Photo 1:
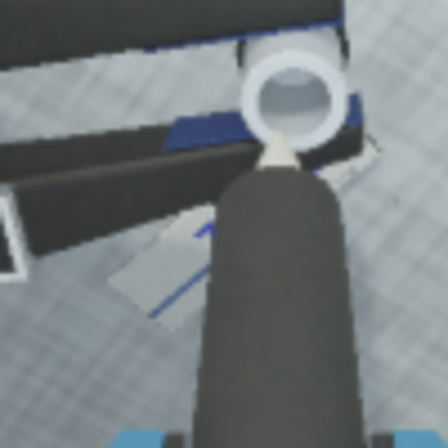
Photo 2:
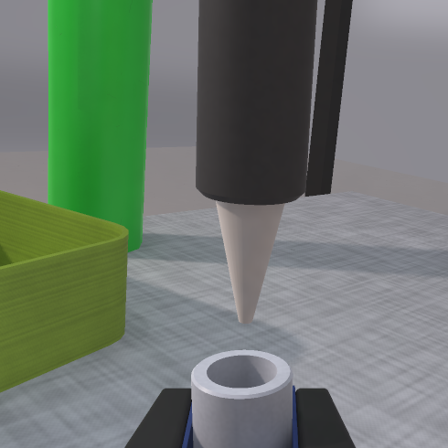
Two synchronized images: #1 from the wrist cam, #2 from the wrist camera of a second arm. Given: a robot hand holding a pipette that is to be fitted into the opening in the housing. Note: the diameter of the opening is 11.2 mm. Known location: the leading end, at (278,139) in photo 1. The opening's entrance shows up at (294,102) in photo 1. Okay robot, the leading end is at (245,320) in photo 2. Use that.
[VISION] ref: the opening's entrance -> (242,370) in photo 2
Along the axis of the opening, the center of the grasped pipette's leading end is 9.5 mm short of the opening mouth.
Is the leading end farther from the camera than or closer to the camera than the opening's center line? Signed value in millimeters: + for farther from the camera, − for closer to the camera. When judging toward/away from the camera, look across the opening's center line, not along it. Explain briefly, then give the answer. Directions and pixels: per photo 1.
Photo 1: leading end at (278,139), opening at (294,102)
Photo 2: leading end at (245,320), opening at (242,370)
Let g be the gap along the axis, d the offset away from photo 1's camera, and s the offset to the right in photo 1
s ≈ -2.3 mm
In photo 1 it looks 4.9 mm out along the axis: 0.41 g + 0.91 d + 0.02 s = 4.9
In photo 2 it looks 7.3 mm out along the axis: 0.89 g - 0.1 d + 0.44 s = 7.3
Solving: g = 9.5 mm, d = 1.2 mm
Answer: 1.2
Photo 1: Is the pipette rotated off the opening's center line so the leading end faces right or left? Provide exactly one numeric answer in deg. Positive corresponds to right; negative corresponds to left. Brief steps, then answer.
Leading end at (278,139)
50 mm back along its center line: (278,401)
If it were straight, that would be at (278,379)
The difference has a component of 0.9 px left
At about 10.66 px/mm, that's 0.9 / 10.66 = 0.1 mm
Its tail end leans asin(0.1 / 50) = 0° that way
Answer: 0
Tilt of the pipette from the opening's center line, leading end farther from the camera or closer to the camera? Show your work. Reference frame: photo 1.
If it were straight, the pipette would be seen about 26° from end-on
It's seen about 29° from end-on
Its tail end leans 29 - 26 = 3° farther from the camera, so its leading end points closer to the camera
Answer: Closer
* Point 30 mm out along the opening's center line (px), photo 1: (297,206)
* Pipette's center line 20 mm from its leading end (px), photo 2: (250,190)
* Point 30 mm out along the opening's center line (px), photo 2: (239,183)
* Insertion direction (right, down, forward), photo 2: [0.00, 0.97, 0.23]
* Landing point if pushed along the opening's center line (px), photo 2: (246,378)
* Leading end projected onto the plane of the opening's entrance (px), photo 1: (278,110)
